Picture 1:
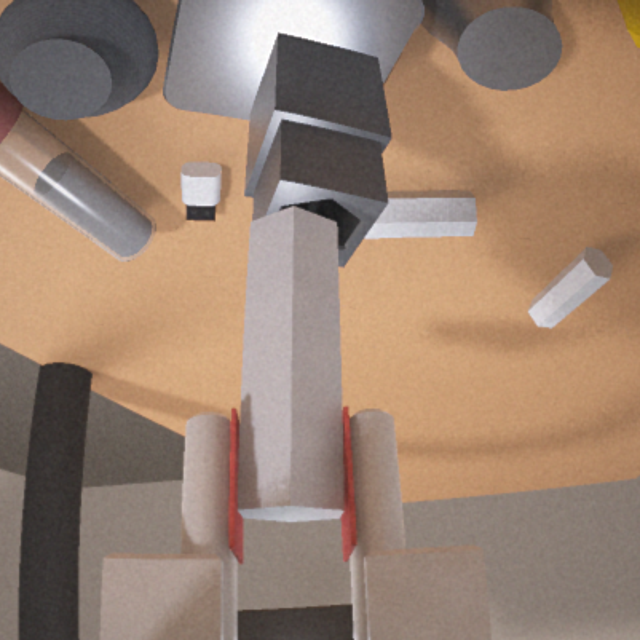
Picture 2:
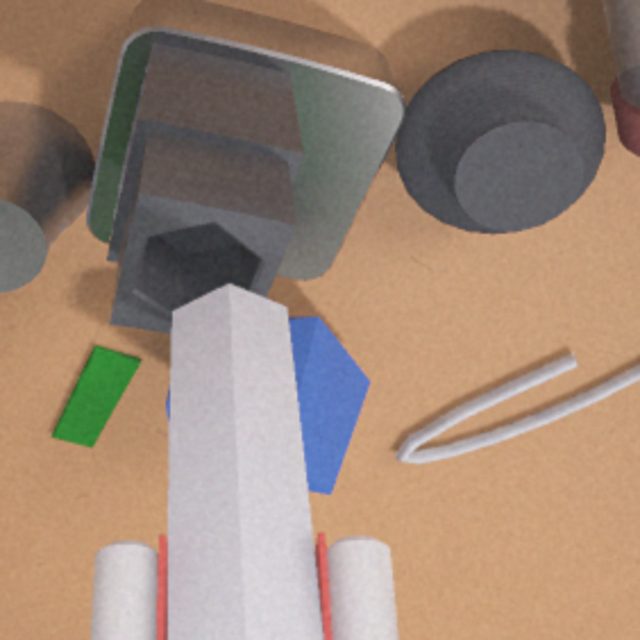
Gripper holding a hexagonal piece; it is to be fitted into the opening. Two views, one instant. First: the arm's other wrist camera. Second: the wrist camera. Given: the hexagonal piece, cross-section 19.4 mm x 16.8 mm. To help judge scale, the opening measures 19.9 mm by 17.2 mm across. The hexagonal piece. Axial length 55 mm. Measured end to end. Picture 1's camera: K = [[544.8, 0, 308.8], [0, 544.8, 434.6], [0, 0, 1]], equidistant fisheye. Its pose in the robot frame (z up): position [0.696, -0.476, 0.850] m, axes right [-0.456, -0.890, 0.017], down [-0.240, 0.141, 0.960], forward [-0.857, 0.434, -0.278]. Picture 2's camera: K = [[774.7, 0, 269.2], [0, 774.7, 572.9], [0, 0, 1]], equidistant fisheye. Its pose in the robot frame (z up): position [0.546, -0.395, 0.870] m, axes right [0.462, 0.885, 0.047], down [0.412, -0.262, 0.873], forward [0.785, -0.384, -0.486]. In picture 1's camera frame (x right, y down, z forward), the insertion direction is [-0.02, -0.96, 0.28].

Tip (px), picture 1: (293, 236)
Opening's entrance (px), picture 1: (315, 228)
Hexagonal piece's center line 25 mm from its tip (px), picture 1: (292, 347)
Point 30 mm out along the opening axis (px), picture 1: (319, 352)
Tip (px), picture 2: (230, 332)
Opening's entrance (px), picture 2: (197, 276)
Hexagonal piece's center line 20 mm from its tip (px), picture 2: (234, 433)
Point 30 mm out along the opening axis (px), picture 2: (194, 424)
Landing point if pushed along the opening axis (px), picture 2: (229, 303)
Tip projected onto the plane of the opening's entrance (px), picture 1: (293, 211)
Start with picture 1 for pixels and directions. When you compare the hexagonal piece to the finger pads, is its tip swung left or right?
Right
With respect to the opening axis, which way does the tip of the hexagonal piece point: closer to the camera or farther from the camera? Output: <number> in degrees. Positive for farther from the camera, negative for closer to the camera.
0
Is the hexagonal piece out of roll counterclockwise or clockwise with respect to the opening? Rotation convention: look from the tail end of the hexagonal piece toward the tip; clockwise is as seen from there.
Counterclockwise
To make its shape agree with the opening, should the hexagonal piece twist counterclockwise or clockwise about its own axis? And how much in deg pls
16 deg clockwise
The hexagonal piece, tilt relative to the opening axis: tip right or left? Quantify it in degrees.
1 deg right
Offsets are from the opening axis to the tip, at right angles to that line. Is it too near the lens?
Yes
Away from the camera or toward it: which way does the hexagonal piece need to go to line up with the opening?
away
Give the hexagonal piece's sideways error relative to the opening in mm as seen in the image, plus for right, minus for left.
-4.6 mm
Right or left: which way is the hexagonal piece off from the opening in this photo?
It's off to the left.
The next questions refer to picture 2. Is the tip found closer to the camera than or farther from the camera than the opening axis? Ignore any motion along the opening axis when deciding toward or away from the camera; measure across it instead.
Farther
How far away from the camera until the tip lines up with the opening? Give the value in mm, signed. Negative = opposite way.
-5.7
